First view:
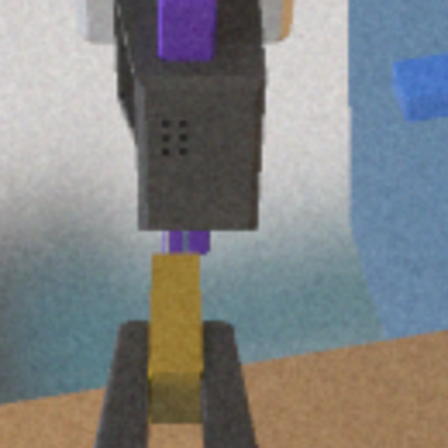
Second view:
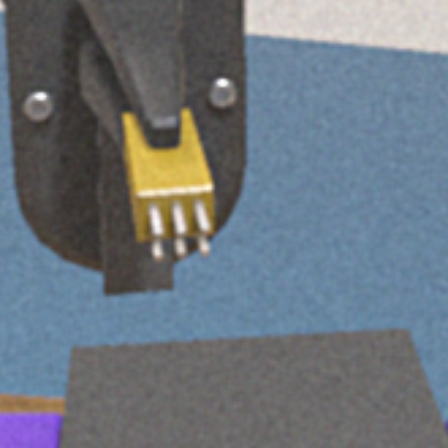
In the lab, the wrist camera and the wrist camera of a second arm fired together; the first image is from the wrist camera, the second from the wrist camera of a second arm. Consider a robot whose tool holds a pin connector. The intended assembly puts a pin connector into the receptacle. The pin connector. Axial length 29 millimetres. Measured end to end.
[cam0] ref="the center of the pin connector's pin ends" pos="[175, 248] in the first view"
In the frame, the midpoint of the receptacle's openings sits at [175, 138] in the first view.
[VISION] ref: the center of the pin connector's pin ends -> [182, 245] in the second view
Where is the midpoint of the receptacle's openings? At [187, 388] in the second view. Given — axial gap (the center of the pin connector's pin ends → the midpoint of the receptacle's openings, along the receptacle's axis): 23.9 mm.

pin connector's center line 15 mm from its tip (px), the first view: [175, 320]
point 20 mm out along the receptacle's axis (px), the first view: [175, 227]
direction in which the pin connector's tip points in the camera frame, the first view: [0.00, -0.65, 0.76]
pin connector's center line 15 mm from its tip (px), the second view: [167, 181]
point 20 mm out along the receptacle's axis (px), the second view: [181, 264]
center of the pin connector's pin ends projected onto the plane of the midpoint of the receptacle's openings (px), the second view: [189, 389]
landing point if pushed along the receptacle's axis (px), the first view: [175, 139]

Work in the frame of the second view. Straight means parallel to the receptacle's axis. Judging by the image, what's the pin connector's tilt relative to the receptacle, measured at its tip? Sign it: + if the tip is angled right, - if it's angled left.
5°

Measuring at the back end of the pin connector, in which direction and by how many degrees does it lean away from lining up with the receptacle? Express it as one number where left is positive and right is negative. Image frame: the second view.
+5°

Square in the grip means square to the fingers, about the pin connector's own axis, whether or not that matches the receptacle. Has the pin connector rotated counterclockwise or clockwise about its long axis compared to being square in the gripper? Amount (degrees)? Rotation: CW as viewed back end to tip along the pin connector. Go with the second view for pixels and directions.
0 degrees
